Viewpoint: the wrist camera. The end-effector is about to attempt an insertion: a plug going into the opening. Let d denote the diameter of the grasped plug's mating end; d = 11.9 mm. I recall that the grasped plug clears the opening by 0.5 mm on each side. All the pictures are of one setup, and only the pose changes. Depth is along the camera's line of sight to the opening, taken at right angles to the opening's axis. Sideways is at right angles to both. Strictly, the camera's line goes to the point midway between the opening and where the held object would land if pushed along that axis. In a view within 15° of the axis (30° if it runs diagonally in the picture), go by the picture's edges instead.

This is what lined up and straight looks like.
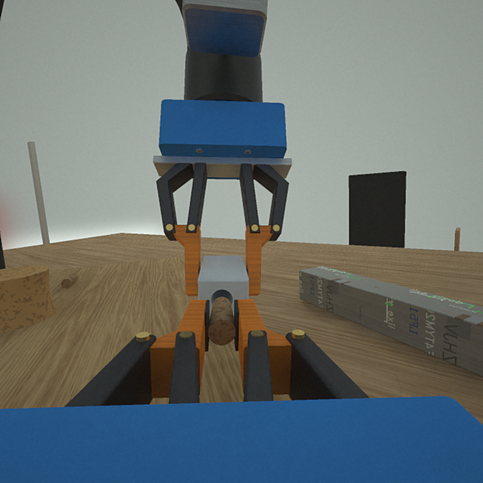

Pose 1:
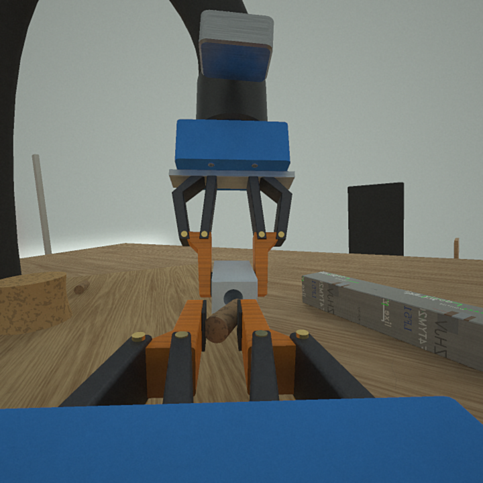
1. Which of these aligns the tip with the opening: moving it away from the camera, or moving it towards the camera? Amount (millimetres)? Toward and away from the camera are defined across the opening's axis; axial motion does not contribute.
away, 3.8 mm
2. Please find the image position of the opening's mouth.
(233,298)
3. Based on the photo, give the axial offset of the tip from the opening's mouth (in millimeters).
28.9 mm

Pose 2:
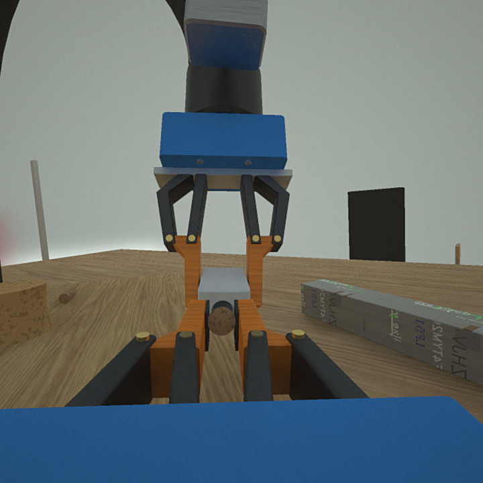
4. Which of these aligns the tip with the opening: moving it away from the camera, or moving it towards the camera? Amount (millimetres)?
towards, 1.6 mm
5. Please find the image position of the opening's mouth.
(222,311)
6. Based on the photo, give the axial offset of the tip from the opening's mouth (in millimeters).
4.3 mm

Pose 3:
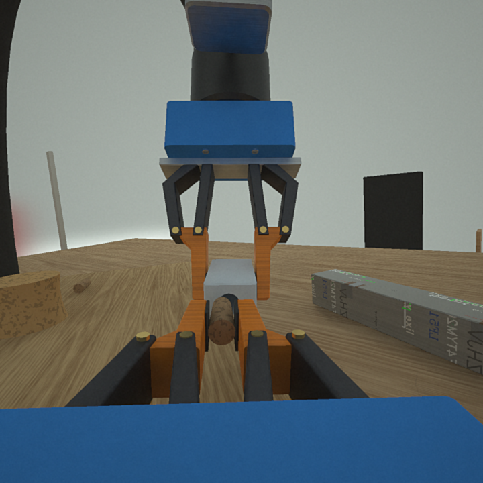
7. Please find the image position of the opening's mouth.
(228,304)
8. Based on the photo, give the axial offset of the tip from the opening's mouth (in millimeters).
1.9 mm

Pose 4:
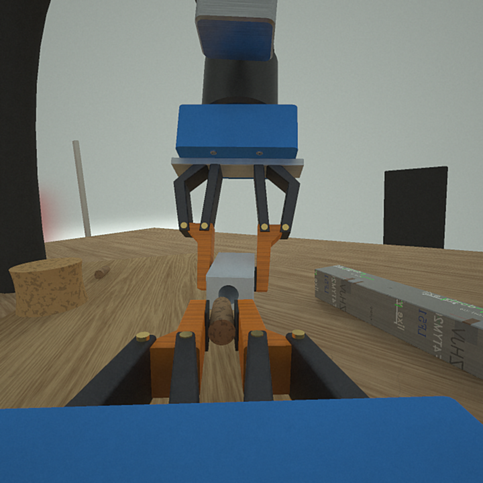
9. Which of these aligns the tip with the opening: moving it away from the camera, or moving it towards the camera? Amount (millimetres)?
away, 0.5 mm
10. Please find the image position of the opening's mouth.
(228,294)
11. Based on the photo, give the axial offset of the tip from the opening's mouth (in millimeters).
20.2 mm

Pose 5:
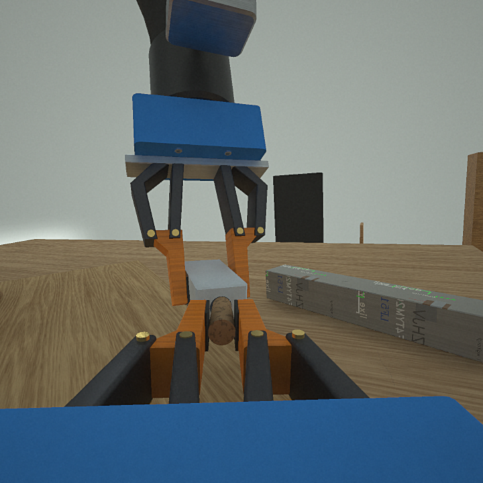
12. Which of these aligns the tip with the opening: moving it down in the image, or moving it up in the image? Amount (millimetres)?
down, 1.7 mm
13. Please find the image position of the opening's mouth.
(220,307)
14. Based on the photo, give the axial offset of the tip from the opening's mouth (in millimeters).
2.0 mm

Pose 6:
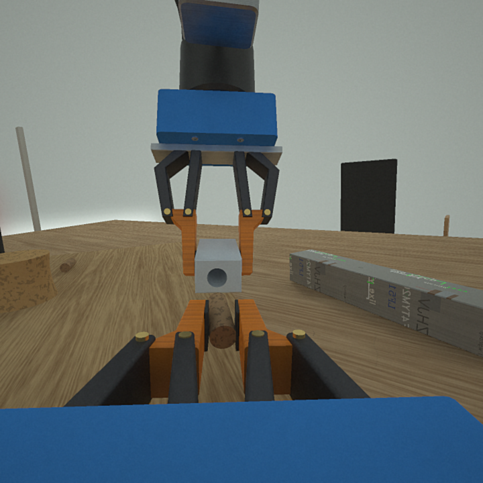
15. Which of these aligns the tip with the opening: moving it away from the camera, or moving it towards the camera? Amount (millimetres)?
towards, 4.1 mm
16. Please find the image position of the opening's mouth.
(217,277)
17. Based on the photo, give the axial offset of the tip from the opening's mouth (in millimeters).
27.8 mm

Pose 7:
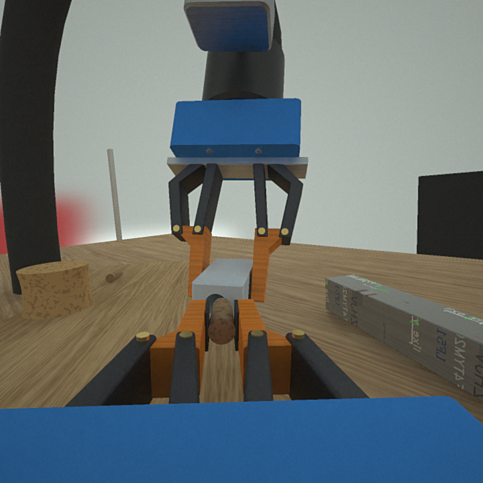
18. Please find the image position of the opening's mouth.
(216,304)
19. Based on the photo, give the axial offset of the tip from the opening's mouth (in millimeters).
2.0 mm
